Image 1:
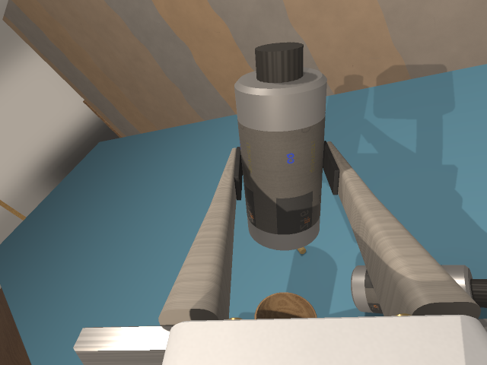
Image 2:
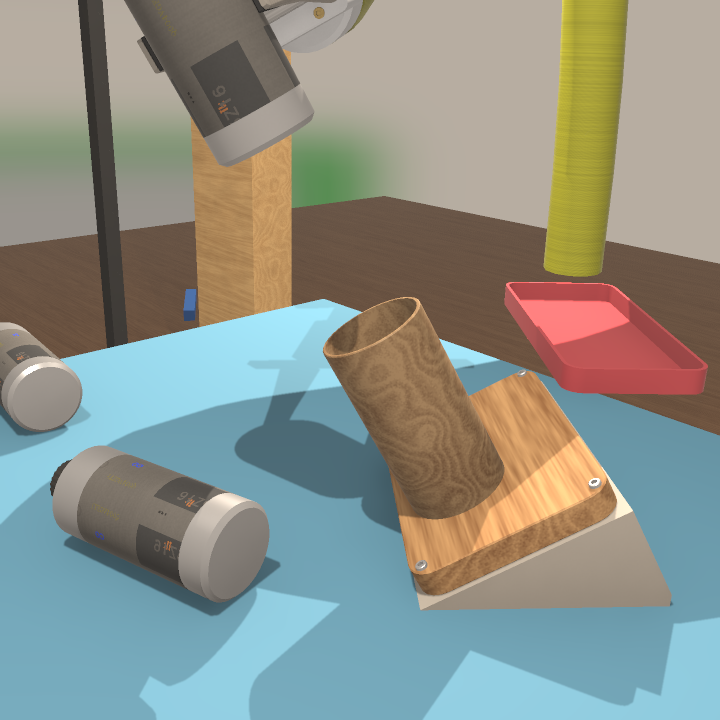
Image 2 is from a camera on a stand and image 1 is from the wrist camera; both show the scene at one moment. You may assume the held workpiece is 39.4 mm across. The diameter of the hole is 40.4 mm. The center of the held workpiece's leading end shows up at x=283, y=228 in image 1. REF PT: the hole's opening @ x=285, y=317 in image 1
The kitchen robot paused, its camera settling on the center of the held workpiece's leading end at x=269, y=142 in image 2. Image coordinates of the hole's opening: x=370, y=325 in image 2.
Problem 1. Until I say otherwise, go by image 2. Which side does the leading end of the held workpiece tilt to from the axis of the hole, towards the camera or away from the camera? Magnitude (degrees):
0 degrees
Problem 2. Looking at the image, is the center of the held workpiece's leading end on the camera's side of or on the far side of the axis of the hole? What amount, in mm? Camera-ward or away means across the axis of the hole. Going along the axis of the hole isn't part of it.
Camera's side, 0.3 mm
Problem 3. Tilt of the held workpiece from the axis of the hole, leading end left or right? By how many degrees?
0 degrees
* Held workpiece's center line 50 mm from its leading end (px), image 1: x=281, y=148
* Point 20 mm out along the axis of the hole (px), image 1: x=284, y=298
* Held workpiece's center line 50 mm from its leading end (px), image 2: x=195, y=9
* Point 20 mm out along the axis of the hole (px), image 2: x=346, y=282
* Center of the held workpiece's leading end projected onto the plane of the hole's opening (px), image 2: x=369, y=326
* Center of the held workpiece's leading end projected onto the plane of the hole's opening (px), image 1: x=285, y=316
